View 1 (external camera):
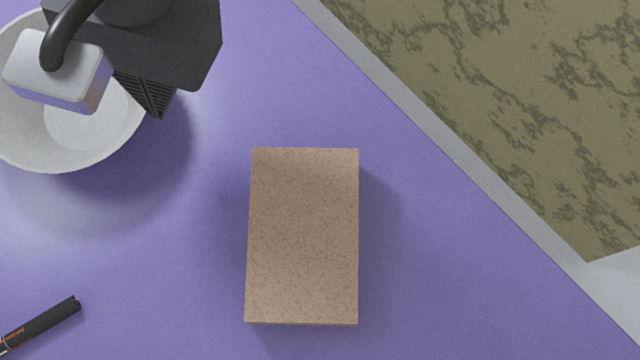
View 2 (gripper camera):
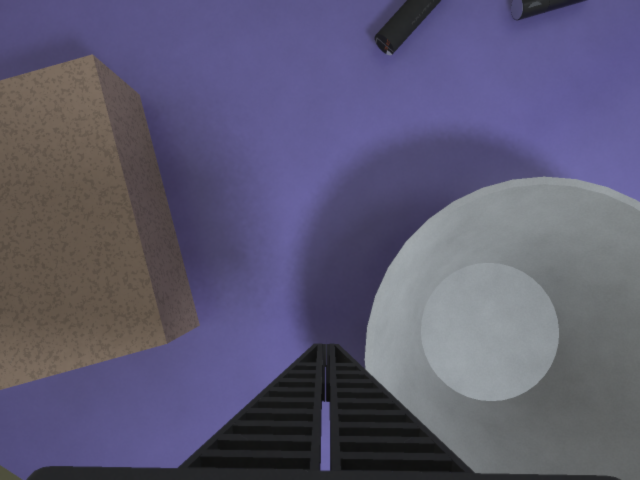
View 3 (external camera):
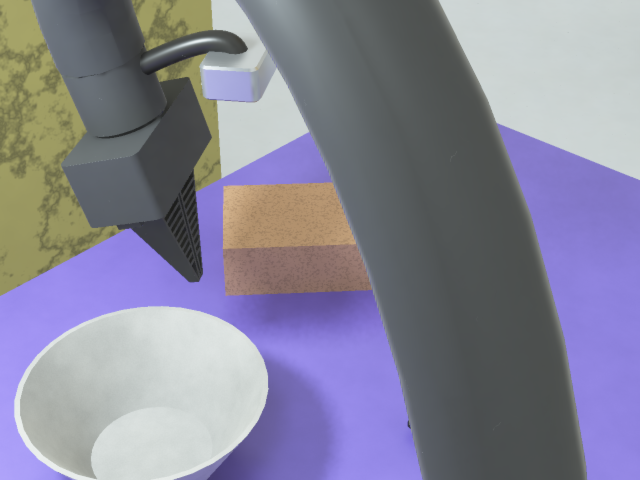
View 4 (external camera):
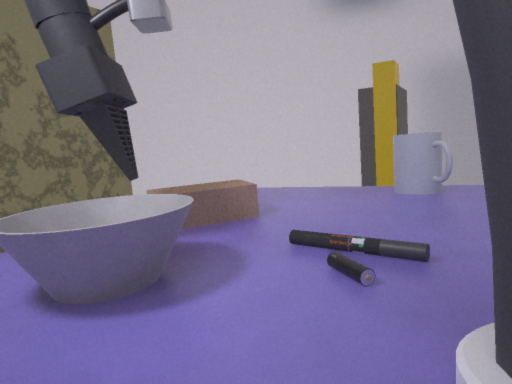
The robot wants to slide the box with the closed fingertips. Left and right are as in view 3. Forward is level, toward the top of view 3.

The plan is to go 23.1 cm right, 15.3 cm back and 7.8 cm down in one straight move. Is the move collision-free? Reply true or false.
false
